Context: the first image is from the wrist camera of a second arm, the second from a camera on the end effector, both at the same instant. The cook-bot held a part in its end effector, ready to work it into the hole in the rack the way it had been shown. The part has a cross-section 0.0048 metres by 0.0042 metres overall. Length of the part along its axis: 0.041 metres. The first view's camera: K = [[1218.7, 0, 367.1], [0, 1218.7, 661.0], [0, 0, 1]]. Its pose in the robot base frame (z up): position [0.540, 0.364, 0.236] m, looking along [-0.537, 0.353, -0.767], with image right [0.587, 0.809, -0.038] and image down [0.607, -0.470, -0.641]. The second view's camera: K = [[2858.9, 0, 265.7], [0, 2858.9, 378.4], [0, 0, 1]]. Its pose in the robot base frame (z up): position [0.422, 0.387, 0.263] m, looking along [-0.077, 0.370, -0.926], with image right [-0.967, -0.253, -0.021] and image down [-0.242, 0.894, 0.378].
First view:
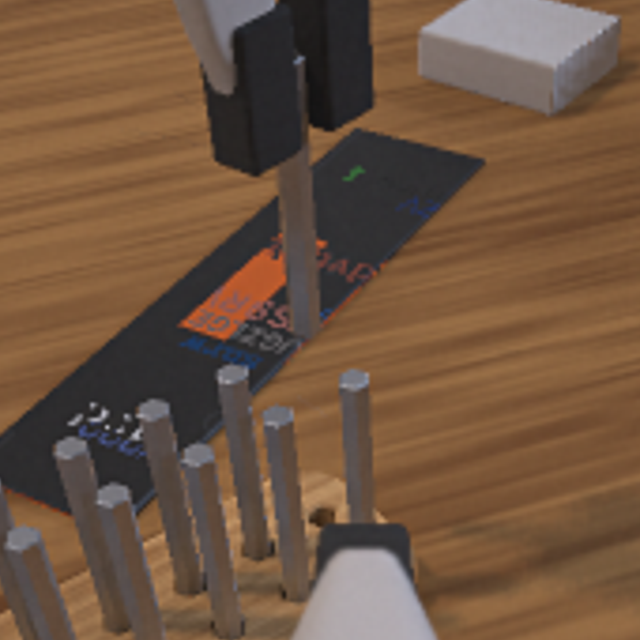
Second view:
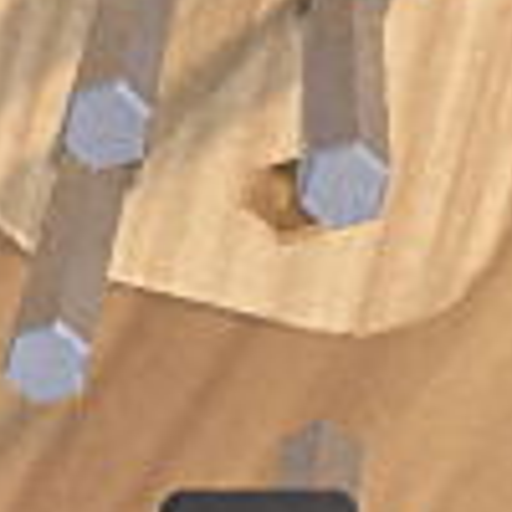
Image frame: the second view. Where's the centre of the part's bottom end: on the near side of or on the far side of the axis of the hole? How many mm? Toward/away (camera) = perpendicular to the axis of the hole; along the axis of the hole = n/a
2.4 mm to the far side
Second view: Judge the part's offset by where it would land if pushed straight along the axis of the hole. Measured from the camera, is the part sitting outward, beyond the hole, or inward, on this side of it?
Outward
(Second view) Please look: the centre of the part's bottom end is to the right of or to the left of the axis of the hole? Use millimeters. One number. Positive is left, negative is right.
-2.3
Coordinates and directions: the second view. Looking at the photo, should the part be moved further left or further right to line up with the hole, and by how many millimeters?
Further left, 2.3 mm
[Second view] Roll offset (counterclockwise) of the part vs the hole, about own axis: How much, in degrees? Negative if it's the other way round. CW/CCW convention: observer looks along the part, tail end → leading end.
15
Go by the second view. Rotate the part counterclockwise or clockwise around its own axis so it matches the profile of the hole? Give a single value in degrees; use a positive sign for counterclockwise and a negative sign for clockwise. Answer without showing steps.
-15
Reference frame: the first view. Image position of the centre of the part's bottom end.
[305, 330]
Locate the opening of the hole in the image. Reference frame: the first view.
[322, 515]
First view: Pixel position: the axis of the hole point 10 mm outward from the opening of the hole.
[318, 470]
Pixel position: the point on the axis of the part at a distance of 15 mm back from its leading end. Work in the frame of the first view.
[299, 242]
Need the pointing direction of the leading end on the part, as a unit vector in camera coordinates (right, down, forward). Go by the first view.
[0.02, 0.60, 0.80]
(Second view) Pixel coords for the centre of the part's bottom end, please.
[322, 460]
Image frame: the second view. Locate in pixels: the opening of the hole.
[287, 199]
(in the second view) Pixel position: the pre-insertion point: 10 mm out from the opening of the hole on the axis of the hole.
[284, 253]
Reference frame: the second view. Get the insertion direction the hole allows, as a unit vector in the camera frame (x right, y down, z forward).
[0.02, -0.38, 0.93]
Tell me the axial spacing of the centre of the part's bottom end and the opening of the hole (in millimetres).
34.5
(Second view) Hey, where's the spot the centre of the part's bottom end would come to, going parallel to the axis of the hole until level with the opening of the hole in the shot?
[324, 237]
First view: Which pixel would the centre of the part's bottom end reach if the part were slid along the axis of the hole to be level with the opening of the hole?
[321, 501]
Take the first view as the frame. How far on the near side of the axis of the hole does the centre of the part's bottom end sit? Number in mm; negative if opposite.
-3.4
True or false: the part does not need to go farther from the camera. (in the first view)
True
